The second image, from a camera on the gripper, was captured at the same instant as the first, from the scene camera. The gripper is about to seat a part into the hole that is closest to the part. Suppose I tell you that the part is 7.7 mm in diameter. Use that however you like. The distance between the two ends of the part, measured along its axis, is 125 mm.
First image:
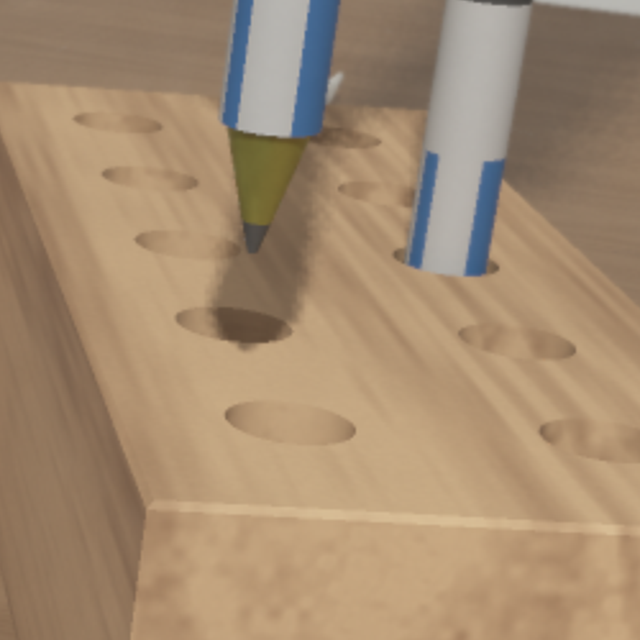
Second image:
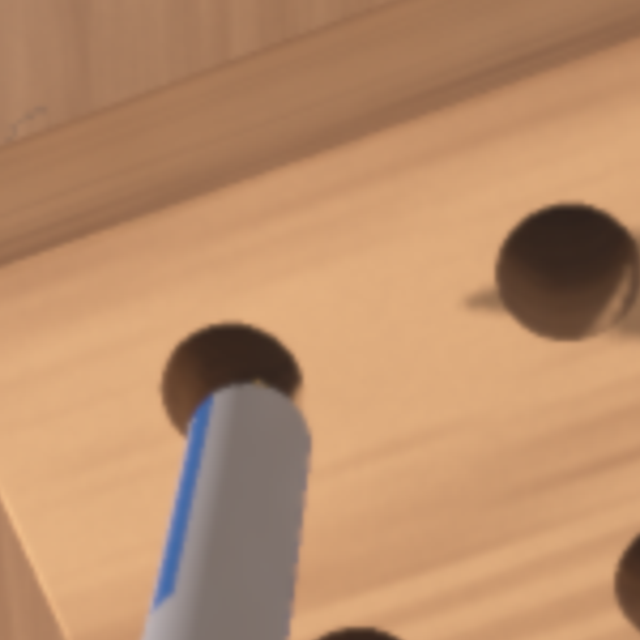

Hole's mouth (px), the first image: x=290, y=422
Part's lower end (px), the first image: x=252, y=252
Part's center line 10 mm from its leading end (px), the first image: x=270, y=122
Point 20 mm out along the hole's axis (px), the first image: x=327, y=165
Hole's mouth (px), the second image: x=232, y=390
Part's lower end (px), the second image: x=259, y=385
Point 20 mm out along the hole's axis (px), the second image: x=210, y=504
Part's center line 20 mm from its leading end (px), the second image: x=238, y=507
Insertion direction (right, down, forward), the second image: [0.04, -0.38, 0.92]
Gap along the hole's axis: 12.0 mm
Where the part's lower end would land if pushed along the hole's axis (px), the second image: x=269, y=322
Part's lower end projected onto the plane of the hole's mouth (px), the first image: x=231, y=401

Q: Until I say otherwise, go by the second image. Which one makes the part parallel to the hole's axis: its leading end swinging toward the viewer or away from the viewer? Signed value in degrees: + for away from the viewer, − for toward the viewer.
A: 0

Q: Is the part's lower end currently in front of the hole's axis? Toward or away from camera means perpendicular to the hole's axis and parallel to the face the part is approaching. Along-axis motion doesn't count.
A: Yes

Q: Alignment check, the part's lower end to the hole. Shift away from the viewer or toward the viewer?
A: Away

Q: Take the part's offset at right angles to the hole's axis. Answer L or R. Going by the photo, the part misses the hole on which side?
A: R

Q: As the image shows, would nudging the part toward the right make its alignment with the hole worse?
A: Yes
